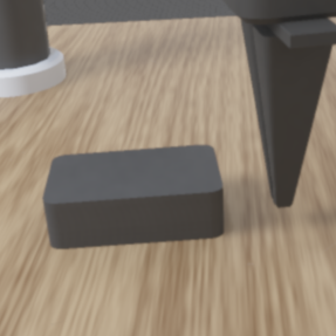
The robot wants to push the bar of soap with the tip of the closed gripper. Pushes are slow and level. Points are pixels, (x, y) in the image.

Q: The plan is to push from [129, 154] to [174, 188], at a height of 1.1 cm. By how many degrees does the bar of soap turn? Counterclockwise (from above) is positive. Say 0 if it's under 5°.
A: -30
